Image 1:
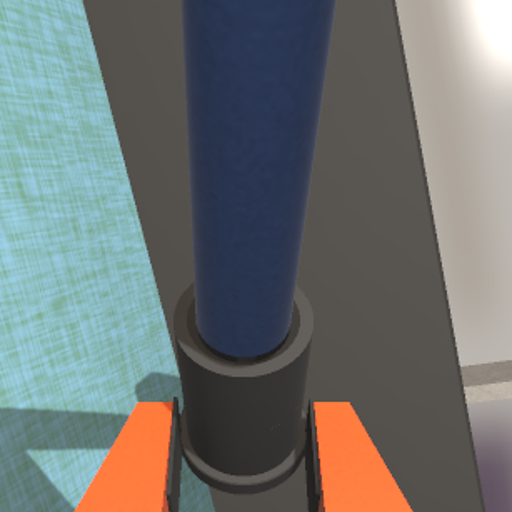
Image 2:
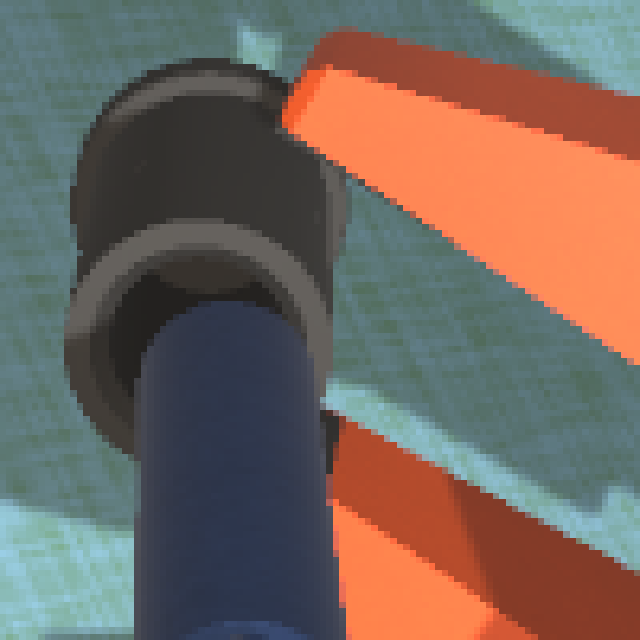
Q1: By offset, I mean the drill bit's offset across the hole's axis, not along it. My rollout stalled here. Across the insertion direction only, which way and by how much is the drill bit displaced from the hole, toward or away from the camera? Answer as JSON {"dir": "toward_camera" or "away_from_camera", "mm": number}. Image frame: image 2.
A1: {"dir": "away_from_camera", "mm": 1.1}
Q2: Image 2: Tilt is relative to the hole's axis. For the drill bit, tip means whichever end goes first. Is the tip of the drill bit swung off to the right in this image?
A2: No.
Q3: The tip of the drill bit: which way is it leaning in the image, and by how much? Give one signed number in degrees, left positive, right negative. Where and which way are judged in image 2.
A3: 2.2°
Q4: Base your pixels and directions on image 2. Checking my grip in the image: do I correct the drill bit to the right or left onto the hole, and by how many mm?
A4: Left, 2.1 mm
